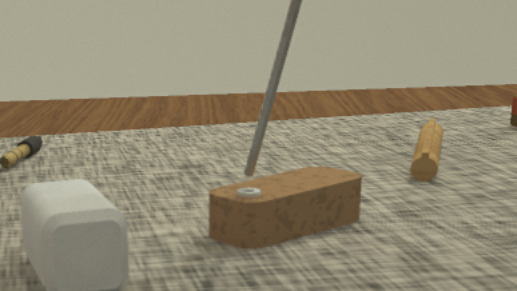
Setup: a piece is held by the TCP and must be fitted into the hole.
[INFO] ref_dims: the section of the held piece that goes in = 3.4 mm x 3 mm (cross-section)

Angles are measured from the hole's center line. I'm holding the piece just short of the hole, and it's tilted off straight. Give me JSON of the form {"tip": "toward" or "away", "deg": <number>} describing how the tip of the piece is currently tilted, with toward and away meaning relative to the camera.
{"tip": "away", "deg": 16.4}

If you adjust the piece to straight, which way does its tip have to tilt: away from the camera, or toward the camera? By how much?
Toward the camera, 16.4 degrees

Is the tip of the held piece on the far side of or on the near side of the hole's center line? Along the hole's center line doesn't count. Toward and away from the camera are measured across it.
far side

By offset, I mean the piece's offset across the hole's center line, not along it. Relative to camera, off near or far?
Far

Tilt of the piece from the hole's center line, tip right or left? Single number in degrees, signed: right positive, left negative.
-12.4

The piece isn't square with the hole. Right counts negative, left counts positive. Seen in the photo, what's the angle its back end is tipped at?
-12.4°

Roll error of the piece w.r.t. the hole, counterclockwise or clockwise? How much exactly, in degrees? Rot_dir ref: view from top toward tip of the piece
Can't tell exactly from this view: somewhere between 51.0 deg clockwise and 10.0 deg counterclockwise. A closer look or another angle would help.
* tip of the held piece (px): (248, 174)
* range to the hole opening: 30.8 cm
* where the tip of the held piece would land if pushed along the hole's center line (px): (248, 186)
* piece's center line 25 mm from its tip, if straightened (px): (249, 101)
